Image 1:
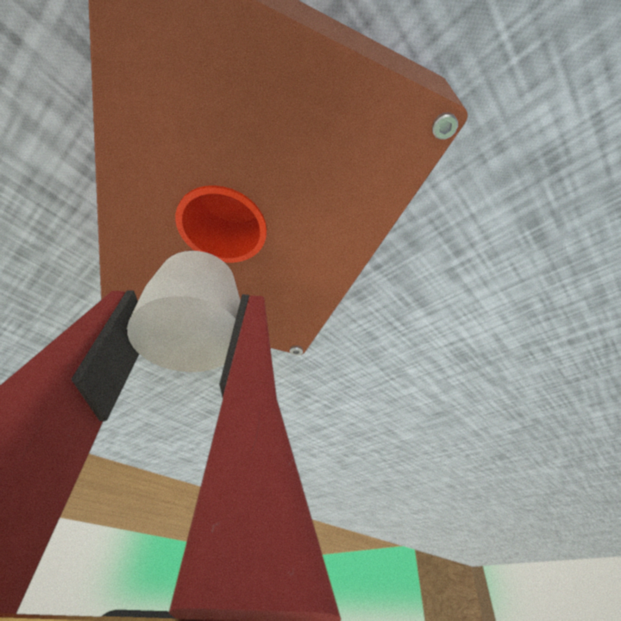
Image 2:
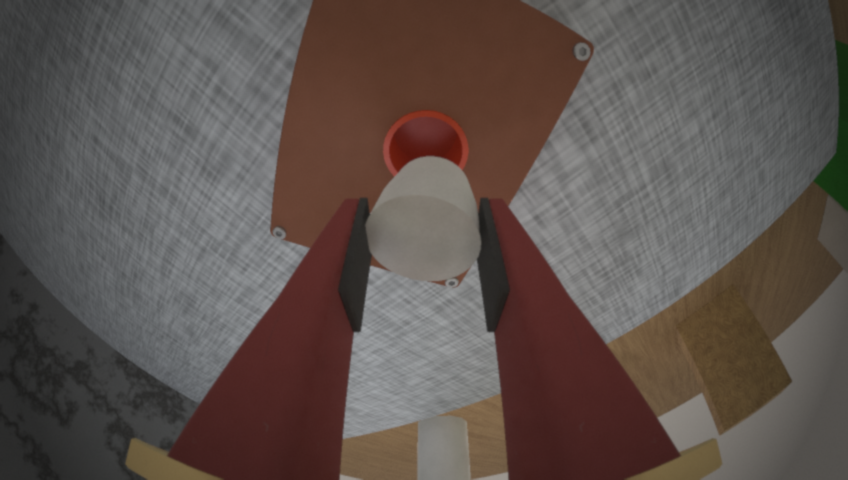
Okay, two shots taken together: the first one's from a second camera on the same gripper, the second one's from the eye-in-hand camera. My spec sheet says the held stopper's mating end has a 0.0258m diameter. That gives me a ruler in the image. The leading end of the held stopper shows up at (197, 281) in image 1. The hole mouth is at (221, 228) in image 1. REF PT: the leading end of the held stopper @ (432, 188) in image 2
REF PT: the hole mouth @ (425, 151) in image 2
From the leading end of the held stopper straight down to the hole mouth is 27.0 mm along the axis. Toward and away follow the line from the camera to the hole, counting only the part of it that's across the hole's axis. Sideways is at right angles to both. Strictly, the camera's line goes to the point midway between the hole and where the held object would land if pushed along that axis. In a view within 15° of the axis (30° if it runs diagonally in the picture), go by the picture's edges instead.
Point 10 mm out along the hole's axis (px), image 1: (215, 246)
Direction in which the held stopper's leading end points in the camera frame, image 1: [-0.11, -0.68, 0.73]
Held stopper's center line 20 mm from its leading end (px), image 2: (423, 235)
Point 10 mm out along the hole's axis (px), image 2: (425, 162)
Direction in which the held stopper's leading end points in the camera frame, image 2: [0.13, -0.68, 0.72]
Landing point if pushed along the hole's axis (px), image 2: (430, 153)
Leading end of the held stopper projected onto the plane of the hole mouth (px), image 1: (215, 226)

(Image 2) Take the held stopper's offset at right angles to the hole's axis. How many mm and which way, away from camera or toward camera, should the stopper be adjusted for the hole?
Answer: 0.8 mm toward the camera.

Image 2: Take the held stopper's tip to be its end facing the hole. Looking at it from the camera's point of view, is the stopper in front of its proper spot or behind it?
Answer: behind

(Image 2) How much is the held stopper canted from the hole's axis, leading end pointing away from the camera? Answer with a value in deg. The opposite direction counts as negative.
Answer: -5

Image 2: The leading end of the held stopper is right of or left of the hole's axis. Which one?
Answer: Right

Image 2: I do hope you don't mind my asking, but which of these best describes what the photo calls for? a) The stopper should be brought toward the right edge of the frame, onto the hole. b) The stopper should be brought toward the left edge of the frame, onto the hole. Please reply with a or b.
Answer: b

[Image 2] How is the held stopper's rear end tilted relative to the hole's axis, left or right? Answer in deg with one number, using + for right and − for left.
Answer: -8

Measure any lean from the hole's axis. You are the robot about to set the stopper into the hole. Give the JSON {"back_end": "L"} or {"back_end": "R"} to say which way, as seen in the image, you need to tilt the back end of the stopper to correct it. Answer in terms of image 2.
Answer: {"back_end": "R"}

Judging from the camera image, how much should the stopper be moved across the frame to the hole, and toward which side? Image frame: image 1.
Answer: 1.9 mm toward the right

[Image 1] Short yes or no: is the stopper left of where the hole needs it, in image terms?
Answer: Yes
